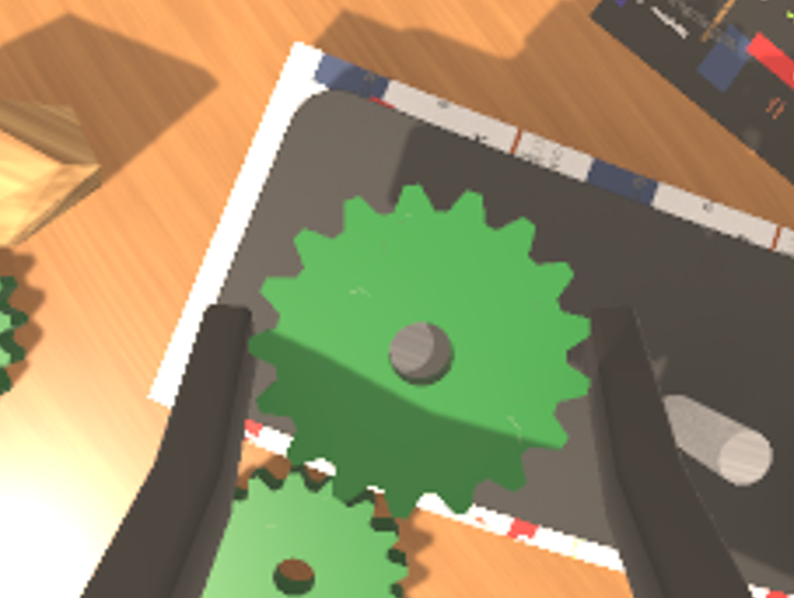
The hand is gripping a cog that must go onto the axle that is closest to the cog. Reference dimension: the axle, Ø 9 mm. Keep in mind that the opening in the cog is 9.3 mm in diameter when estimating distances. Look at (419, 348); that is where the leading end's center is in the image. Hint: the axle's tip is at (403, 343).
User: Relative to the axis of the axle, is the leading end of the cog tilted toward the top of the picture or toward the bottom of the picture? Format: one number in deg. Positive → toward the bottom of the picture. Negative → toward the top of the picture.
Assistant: +2

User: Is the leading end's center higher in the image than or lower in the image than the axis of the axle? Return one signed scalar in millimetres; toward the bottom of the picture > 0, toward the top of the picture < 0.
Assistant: +1

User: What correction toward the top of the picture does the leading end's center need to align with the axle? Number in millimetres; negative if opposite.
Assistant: +1
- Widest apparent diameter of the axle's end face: 59 px
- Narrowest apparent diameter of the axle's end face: 57 px
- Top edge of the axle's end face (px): (403, 314)
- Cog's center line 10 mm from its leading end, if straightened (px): (421, 355)
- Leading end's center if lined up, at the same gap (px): (403, 343)
